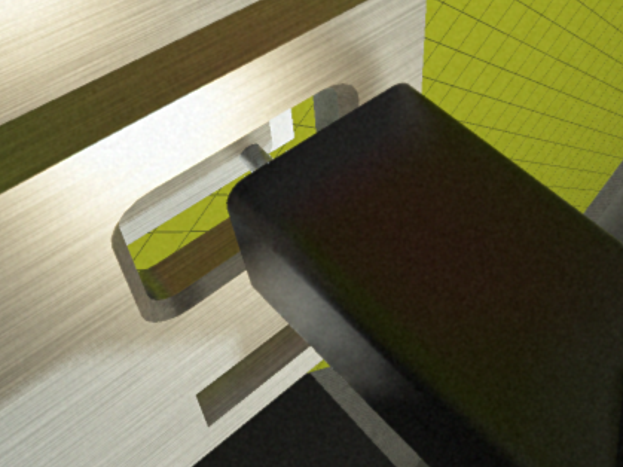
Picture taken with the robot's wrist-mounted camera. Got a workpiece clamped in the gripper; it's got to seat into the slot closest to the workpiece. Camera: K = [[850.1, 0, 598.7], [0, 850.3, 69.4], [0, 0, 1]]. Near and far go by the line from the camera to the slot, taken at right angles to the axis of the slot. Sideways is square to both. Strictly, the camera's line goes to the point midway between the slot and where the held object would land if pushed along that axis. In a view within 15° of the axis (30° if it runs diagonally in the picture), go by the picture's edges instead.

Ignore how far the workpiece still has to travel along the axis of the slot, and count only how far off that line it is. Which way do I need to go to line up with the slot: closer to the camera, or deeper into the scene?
Closer to the camera.
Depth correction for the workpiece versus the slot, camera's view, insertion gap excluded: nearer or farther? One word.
nearer
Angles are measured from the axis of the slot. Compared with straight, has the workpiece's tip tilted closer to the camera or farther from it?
Farther from the camera.
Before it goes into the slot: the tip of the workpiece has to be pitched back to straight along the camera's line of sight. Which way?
Toward the lens
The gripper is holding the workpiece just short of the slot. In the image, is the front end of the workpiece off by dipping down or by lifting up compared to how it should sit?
down
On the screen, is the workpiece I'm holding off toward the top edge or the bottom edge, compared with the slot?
top
